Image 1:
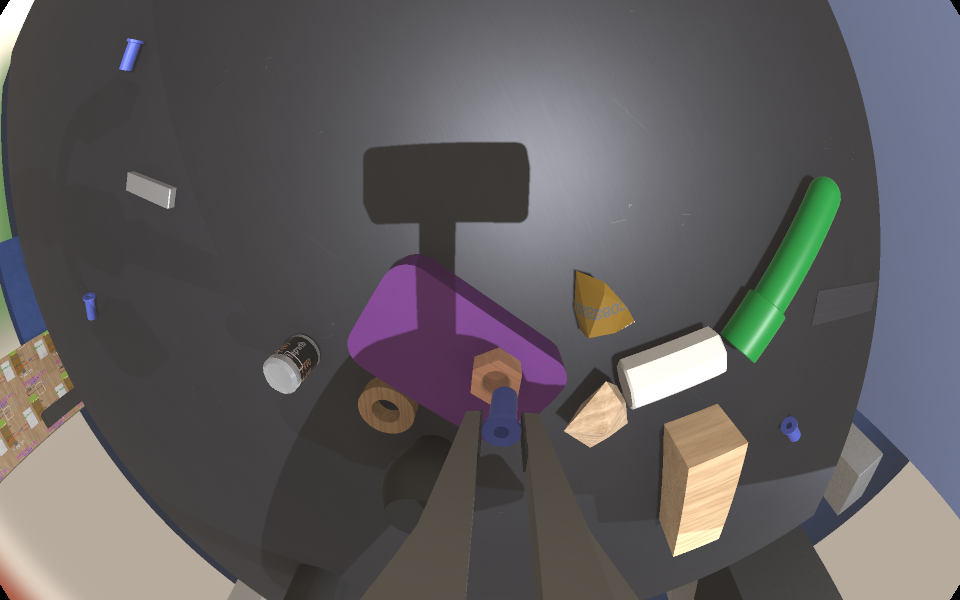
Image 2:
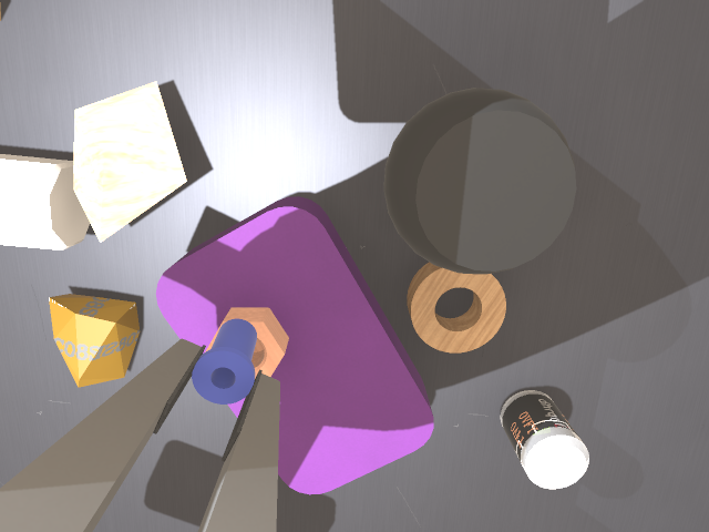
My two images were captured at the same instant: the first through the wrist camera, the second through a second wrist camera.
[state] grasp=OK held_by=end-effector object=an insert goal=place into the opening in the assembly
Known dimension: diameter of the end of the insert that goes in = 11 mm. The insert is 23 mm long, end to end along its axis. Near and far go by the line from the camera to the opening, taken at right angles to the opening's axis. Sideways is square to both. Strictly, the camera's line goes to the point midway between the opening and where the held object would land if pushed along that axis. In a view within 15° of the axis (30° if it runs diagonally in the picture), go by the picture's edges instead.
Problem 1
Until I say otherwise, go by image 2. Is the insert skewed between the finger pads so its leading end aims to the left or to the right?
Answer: Left
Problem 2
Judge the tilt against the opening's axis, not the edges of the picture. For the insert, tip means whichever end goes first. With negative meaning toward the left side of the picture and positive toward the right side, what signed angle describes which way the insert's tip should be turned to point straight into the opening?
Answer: +4°
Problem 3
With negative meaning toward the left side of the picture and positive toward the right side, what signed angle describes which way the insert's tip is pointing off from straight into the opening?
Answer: -4°
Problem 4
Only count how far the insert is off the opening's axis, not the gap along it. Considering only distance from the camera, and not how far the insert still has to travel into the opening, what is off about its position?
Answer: It is too close to the camera
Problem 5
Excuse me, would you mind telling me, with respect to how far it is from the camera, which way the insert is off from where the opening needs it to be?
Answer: Too near the camera
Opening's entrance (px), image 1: (495, 384)
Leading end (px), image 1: (504, 397)
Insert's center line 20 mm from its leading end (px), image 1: (501, 428)
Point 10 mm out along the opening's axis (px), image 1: (495, 398)
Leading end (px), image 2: (237, 336)
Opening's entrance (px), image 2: (244, 353)
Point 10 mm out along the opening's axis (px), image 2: (237, 370)
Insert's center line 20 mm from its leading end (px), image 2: (225, 372)
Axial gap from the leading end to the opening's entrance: 1.9 mm
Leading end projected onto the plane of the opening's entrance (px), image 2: (239, 333)
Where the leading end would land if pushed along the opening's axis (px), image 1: (504, 394)
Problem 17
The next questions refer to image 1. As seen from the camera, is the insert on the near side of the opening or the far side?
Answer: far
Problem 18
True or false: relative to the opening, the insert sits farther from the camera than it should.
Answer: True
